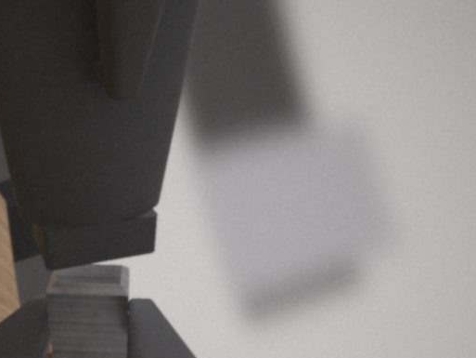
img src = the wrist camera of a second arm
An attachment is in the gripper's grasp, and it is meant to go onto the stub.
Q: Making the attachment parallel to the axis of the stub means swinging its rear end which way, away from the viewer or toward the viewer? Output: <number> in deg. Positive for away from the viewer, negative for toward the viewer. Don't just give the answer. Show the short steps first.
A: If it were straight, the attachment would be seen about 63° from end-on
It's seen about 60° from end-on
Its rear end leans 63 - 60 = 3° toward the viewer, so its leading end points away from the viewer
Final answer: 3
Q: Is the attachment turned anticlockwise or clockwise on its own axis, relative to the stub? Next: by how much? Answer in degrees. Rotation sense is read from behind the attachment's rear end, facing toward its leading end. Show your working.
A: Across its leading end, its midline runs from (39, 251) to (141, 234)
Matched to the stub, that would run from (39, 240) to (145, 244)
So it's rolled about 22° anticlockwise
Final answer: 22 degrees anticlockwise
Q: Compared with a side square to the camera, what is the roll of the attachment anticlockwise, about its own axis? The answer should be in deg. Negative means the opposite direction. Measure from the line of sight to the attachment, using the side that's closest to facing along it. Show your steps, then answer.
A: Across its leading end, its midline runs from (39, 251) to (141, 234)
Square to the camera, that would run from (38, 243) to (144, 241)
So it's rolled about 16° anticlockwise
Final answer: 16
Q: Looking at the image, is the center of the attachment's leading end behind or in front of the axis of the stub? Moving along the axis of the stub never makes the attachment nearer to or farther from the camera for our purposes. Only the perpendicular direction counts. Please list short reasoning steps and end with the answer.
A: Leading end at (91, 242), stub at (89, 273)
Gap along the axis ≈ 6.4 mm
Pushed straight on, it lands at (92, 264)
Its miss has a component of 8.1 px away from the viewer
Scale that way ≈ 2.04 px/mm
Offset = 8.1 / 2.04 = 4.0 mm
Final answer: behind
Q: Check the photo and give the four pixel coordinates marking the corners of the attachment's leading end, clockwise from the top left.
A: (32, 232), (127, 218), (156, 253), (47, 272)
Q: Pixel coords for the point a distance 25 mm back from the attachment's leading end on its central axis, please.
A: (91, 143)
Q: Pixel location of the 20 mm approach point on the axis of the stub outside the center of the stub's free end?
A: (87, 196)
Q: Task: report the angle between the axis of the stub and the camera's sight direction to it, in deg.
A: 59
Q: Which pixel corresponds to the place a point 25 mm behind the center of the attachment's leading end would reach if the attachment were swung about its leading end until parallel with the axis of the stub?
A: (90, 142)
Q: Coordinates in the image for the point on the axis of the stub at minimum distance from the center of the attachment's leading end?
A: (88, 249)
